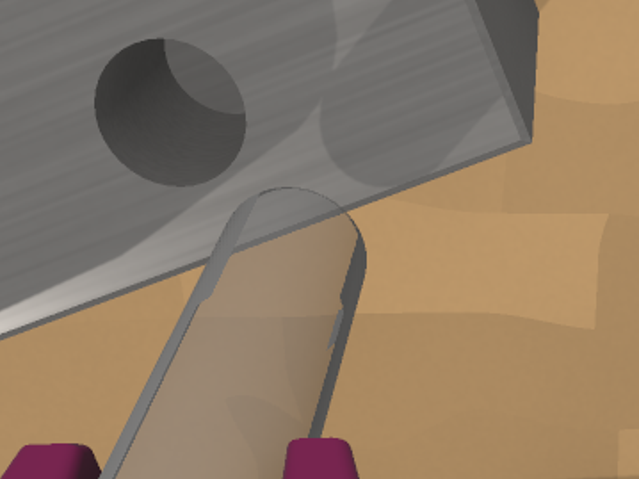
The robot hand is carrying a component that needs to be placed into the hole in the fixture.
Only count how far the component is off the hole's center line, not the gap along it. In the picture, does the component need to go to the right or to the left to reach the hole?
It needs to go to the left.

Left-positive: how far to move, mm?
8.9 mm

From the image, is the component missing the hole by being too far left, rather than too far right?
No

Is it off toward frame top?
No

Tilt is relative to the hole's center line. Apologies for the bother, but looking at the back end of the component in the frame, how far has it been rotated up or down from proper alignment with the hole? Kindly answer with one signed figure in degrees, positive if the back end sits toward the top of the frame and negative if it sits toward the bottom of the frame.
-4°

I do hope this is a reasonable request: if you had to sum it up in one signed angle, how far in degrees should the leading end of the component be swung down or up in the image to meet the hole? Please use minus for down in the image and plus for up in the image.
-4°

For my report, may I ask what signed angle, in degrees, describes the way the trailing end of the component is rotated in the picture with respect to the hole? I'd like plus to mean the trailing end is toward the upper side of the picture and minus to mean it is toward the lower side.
-4°
